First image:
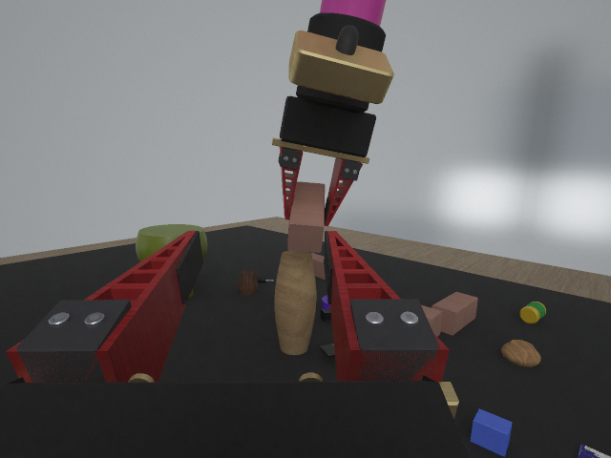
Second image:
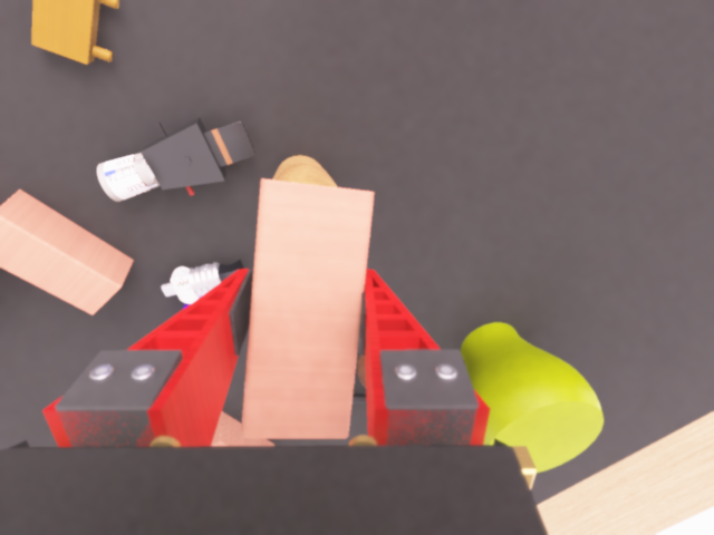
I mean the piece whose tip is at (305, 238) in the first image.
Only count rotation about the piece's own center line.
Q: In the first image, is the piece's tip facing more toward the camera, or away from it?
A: Toward

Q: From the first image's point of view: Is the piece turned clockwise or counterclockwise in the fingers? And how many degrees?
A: Counterclockwise, 10°

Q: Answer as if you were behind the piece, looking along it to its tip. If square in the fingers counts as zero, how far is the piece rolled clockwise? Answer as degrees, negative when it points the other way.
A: +10

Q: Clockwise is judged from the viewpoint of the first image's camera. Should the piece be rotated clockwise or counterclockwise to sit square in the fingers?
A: Clockwise

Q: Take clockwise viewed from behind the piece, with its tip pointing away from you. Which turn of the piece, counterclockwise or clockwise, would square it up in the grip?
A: Counterclockwise
